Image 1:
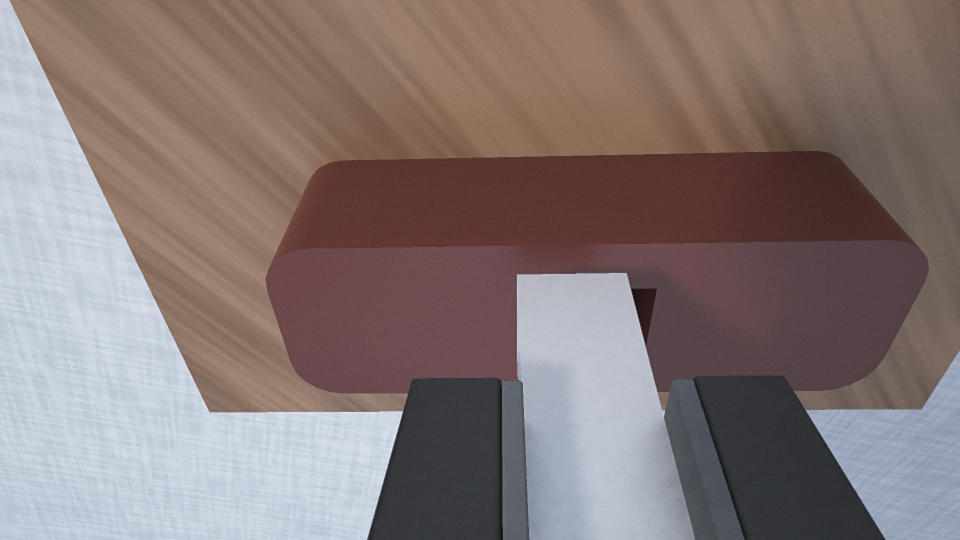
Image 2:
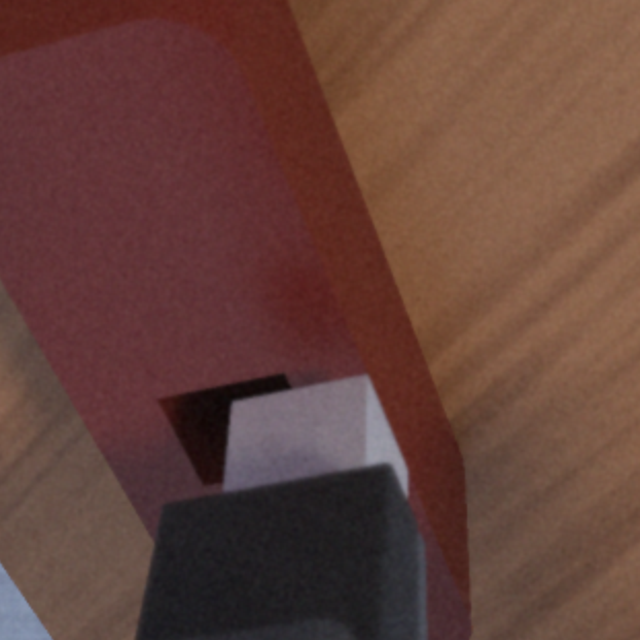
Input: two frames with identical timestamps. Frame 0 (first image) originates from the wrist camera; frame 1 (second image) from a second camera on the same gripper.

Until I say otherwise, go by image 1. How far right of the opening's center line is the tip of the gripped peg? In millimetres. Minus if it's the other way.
-4
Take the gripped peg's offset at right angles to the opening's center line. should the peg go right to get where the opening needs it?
yes
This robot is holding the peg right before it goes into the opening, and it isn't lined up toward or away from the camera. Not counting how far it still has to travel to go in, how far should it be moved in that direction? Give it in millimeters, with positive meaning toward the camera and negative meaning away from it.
-11 mm
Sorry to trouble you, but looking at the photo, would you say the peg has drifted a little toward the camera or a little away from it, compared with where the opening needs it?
toward
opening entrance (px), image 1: (603, 324)
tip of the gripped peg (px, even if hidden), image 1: (567, 308)
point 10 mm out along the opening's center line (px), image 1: (614, 378)
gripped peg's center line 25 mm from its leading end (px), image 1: (592, 497)
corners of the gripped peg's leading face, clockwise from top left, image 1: (524, 275), (616, 274), (608, 339), (523, 340)
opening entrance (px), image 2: (242, 431)
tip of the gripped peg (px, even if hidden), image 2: (321, 428)
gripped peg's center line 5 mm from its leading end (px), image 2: (319, 470)
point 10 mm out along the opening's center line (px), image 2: (235, 509)
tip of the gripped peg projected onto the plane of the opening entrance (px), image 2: (324, 366)
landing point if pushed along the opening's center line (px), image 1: (562, 267)
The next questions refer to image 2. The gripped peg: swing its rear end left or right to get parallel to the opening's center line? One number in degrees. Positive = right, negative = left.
0
